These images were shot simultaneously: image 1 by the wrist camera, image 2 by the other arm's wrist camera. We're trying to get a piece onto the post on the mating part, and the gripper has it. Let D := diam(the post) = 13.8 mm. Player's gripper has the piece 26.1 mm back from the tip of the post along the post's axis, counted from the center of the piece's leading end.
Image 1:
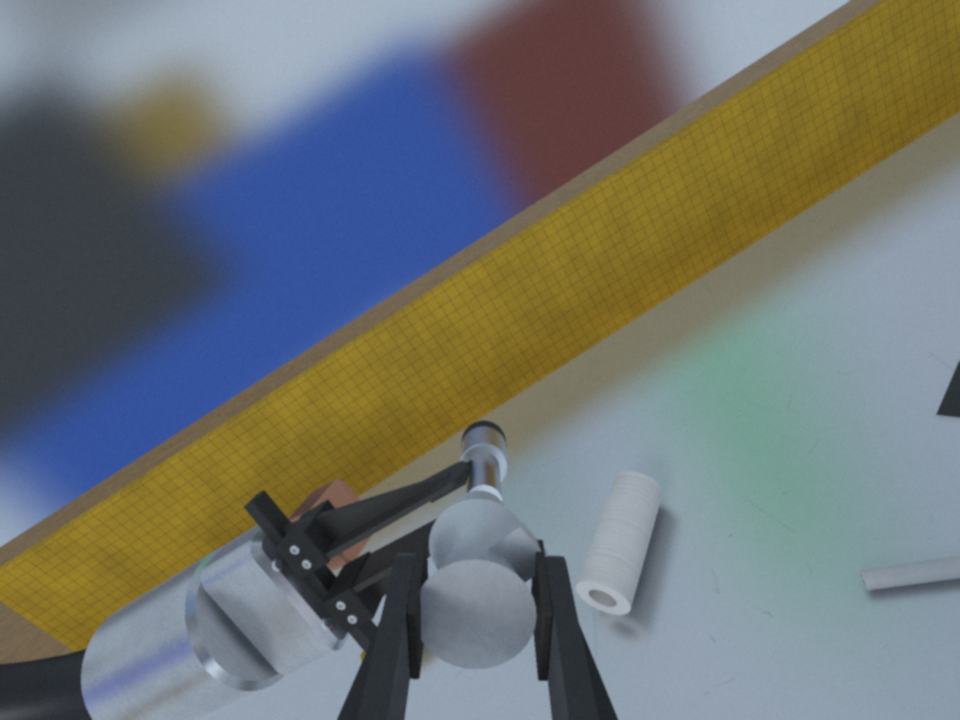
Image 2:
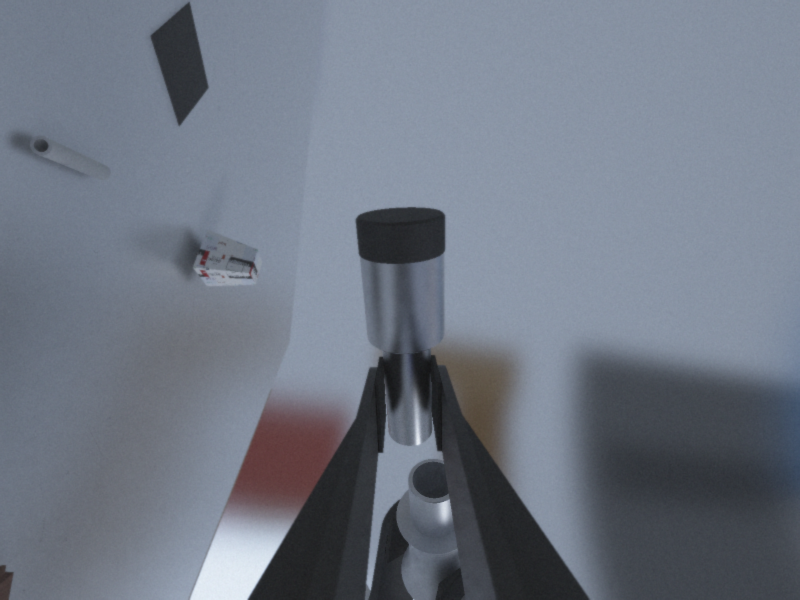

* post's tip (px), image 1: (483, 502)
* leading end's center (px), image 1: (479, 516)
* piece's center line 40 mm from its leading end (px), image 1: (476, 591)
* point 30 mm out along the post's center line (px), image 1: (483, 545)
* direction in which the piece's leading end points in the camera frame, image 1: [0.02, -0.19, 0.98]
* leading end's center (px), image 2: (433, 478)
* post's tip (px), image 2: (410, 428)
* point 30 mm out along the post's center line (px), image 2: (413, 496)
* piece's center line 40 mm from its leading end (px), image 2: (436, 552)
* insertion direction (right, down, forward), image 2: [-0.05, -0.92, -0.38]
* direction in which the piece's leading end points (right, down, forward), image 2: [-0.06, -0.92, -0.38]
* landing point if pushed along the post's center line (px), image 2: (432, 420)
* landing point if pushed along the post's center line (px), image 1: (479, 482)
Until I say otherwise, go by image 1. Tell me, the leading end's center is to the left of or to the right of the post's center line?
left
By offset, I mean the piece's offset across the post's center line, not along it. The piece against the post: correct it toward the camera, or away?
away
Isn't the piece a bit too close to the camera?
Yes
